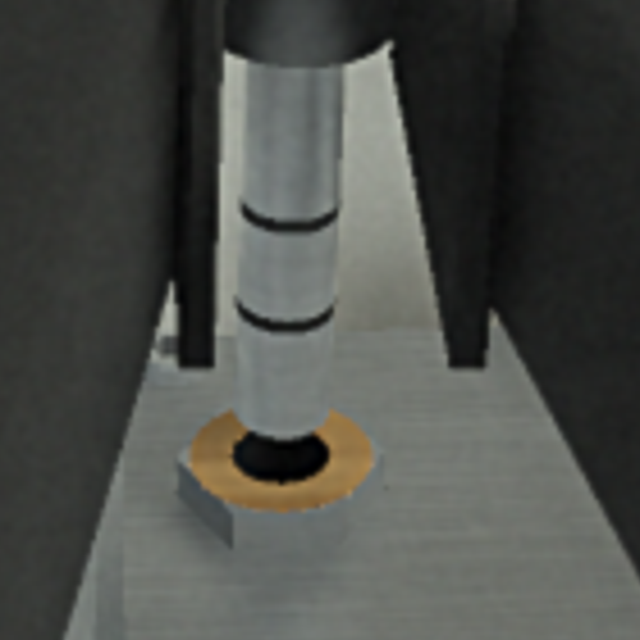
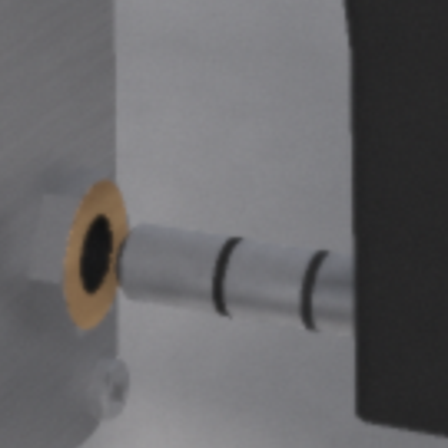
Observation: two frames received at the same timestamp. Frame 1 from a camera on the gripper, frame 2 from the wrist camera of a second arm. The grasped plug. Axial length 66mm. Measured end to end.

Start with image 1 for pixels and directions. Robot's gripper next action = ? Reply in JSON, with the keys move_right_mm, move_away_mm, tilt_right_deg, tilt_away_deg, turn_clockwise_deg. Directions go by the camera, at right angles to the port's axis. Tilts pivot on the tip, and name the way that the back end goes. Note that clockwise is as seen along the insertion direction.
{"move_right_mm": 0.0, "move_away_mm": -0.1, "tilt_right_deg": -3, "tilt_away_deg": 0, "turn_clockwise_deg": 0}
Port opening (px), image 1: (280, 454)
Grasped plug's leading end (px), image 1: (280, 420)
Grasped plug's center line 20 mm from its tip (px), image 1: (291, 160)
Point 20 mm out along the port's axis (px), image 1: (277, 198)
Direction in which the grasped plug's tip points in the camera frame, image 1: [-0.02, 0.91, 0.41]
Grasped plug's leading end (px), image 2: (127, 259)
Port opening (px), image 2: (96, 254)
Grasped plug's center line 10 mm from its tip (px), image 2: (240, 278)
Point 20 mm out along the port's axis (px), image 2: (328, 288)
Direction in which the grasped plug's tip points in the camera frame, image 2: [-0.91, -0.10, 0.40]
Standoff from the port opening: 2.8 mm
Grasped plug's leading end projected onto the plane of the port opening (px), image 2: (96, 255)
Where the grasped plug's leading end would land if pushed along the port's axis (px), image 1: (281, 454)
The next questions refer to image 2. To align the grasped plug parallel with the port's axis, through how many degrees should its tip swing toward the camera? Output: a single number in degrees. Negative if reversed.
+3
